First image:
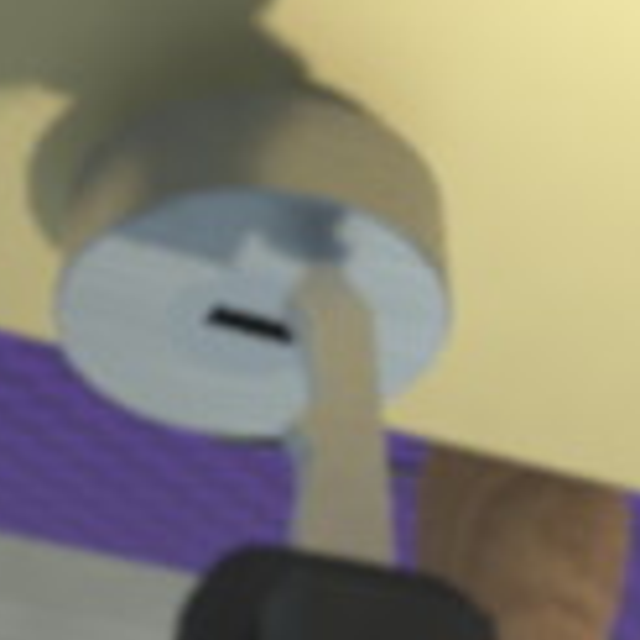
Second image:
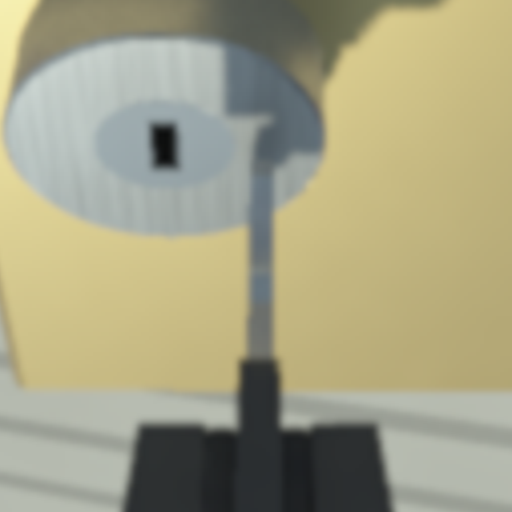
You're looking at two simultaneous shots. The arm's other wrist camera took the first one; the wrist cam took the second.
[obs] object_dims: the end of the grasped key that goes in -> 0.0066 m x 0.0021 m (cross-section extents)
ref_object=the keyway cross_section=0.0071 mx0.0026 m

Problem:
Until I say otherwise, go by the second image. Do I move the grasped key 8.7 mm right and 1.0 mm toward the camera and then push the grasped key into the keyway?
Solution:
No. That move goes the wrong way. Swing the grasped key's tail end 2 degrees toward the camera, pivoting on its tip. Move the grasped key 8.7 mm left and 1.0 mm toward the camera. Then guide it straight in.
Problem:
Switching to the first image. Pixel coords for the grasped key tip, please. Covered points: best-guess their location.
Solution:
(321, 272)
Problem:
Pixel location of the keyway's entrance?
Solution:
(253, 324)
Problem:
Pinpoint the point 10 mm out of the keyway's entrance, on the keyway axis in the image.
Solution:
(250, 450)
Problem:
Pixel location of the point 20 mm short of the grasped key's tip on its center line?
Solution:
(336, 554)
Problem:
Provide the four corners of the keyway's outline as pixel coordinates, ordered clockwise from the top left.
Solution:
(215, 302), (305, 326), (291, 346), (201, 322)
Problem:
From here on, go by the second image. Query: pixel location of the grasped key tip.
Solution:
(261, 165)
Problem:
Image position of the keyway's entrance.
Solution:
(164, 146)
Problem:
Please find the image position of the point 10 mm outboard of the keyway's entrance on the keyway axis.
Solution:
(157, 243)
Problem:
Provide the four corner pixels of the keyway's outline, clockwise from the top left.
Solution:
(147, 120), (177, 120), (180, 170), (151, 170)
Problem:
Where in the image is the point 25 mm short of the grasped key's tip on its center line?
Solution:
(259, 449)
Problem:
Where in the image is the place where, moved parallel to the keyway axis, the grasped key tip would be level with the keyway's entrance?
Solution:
(261, 156)
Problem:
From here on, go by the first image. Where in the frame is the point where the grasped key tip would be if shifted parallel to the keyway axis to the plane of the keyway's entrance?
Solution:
(321, 260)
